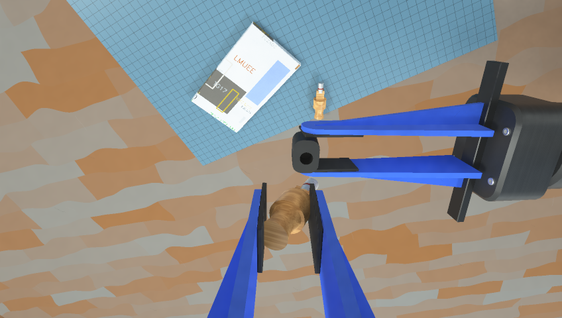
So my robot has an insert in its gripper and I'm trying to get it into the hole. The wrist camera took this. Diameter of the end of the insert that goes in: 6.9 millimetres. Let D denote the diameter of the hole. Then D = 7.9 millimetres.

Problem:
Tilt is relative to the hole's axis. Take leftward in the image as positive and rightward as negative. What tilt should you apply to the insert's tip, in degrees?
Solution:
23°
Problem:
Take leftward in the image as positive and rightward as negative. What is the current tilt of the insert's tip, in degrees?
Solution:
-23°
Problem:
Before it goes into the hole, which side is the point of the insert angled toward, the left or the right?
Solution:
It's angled toward the right.
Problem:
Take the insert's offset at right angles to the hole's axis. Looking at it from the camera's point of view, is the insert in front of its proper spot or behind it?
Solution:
behind
